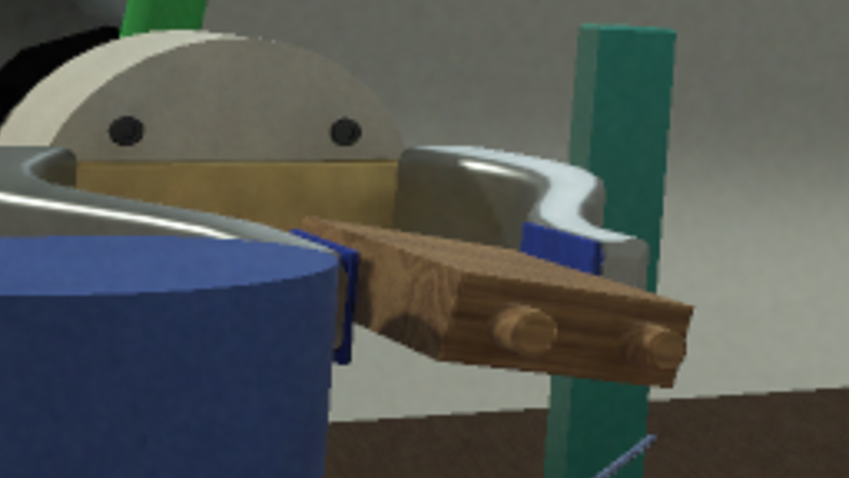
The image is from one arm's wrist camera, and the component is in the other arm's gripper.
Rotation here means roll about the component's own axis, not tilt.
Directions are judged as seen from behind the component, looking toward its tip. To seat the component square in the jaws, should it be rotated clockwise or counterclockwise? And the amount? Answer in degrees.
Clockwise, 11°
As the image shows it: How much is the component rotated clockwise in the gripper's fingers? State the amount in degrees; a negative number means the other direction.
11
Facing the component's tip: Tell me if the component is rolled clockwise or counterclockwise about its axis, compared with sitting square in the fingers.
Clockwise
